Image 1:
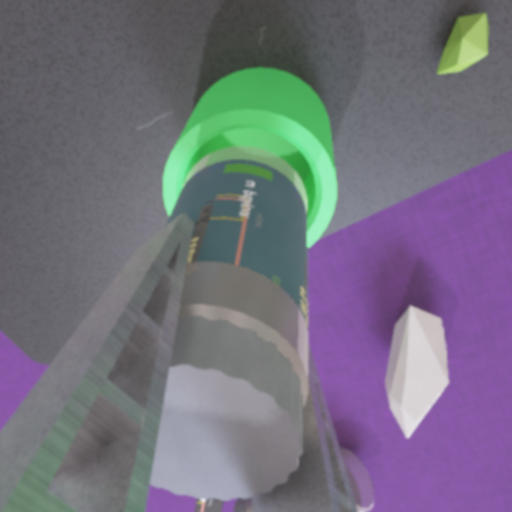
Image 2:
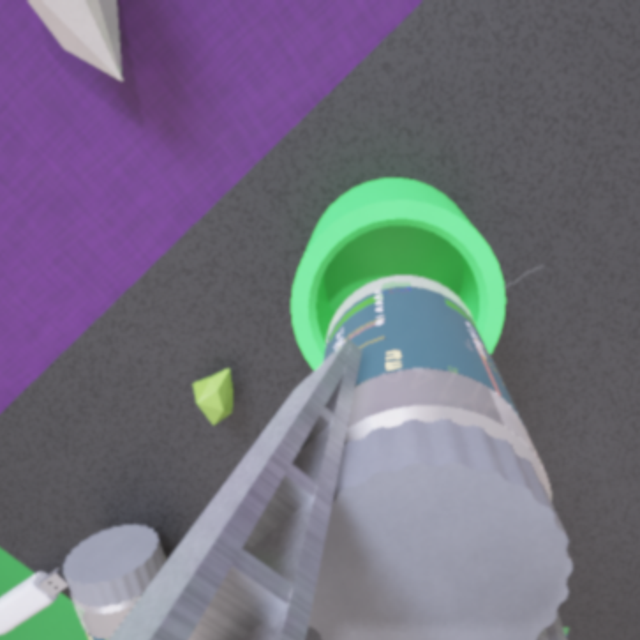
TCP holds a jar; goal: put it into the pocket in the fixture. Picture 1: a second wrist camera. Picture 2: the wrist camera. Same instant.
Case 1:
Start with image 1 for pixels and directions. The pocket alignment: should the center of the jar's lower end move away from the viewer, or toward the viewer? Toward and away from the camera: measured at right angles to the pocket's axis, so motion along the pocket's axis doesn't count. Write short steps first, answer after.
Image 1: leading end at [242, 203], pocket at [247, 196]
Image 2: leading end at [401, 349], pocket at [397, 311]
Let g be the gap along the axis, d the offset away from image 1's camera, and s the offset to the right in image 1
s ≈ -0.8 mm
In image 1 it looks 2.6 mm out along the axis: 0.46 g + 0.89 d = 2.6
In image 2 it looks 9.7 mm out along the axis: 0.3 g - 0.94 d - 0.19 s = 9.7
Solving: g = 15.6 mm, d = -5.2 mm
Answer: Away

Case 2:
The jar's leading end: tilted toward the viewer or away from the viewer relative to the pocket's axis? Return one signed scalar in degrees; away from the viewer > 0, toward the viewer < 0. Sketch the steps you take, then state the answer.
If it were straight, the jar would be seen about 28° from end-on
It's seen about 28° from end-on
Its tail end leans 28 - 28 = 0°
Answer: 0
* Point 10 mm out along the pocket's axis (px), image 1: [244, 209]
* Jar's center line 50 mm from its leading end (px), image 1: [223, 300]
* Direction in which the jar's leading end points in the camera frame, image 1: [0.19, -0.59, 0.78]
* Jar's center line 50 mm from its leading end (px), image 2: [413, 439]
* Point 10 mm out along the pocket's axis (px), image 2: [399, 322]
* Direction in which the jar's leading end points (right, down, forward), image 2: [0.01, -0.46, 0.89]
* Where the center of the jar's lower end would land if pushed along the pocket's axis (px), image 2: [399, 329]
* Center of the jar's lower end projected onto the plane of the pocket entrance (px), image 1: [247, 182]
